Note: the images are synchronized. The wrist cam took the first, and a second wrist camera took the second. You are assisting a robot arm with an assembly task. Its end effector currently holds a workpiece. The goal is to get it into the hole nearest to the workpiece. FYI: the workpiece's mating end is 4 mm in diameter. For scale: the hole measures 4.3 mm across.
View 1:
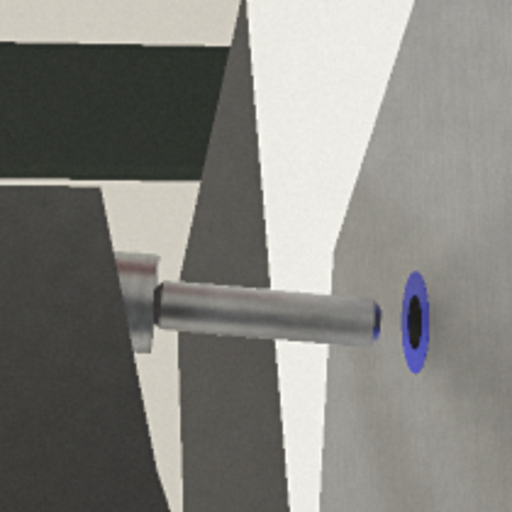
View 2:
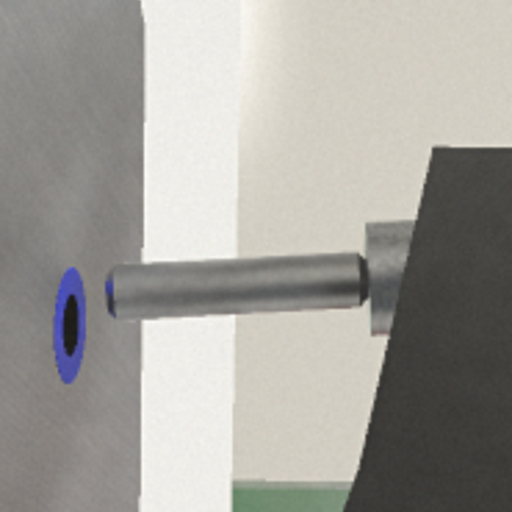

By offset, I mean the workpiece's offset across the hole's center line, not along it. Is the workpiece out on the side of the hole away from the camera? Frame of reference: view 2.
Yes
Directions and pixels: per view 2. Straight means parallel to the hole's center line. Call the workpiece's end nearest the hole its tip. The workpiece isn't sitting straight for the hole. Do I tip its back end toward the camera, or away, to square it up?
Toward
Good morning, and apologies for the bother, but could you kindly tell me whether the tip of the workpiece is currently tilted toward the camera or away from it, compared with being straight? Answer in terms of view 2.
Toward
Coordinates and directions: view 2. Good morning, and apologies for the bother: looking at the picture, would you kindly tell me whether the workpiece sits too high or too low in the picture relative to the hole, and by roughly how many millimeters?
Too high, by 2 mm
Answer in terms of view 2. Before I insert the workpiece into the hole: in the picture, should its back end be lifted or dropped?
Dropped
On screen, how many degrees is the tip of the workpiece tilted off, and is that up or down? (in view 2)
4°, down
